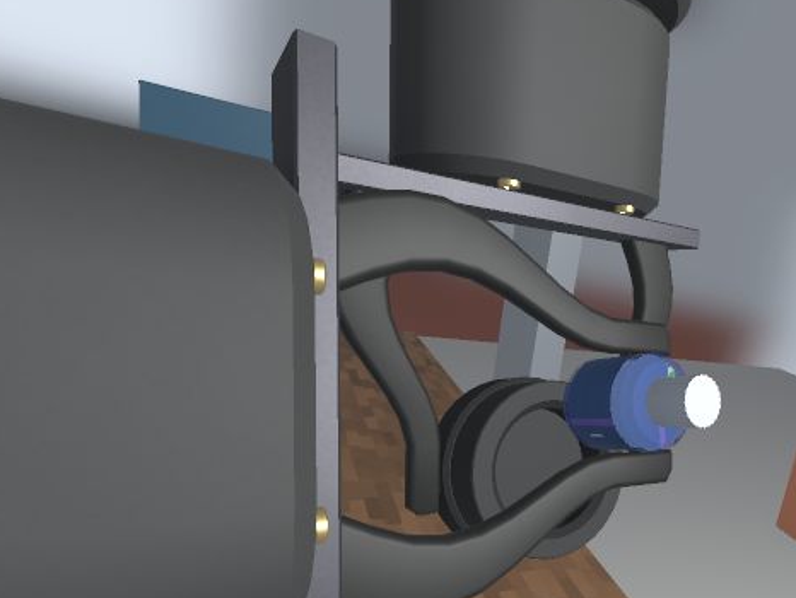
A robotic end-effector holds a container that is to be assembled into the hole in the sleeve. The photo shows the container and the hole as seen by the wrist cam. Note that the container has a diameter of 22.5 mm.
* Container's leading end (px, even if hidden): (595, 404)
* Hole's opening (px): (555, 469)
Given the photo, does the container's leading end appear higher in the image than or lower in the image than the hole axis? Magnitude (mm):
Higher, 17.2 mm
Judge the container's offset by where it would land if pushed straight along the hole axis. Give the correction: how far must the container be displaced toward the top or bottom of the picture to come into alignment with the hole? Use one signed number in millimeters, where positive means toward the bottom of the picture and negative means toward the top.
+17.2 mm
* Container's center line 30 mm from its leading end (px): (679, 401)
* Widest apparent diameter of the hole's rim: 124 px
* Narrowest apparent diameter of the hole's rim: 104 px
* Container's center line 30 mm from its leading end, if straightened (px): (678, 401)
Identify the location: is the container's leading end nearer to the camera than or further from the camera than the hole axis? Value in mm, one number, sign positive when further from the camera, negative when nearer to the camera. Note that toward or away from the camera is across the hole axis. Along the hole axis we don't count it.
3.2
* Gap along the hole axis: 12.0 mm
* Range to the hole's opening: 16.5 cm
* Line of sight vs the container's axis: 37°
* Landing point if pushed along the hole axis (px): (568, 404)
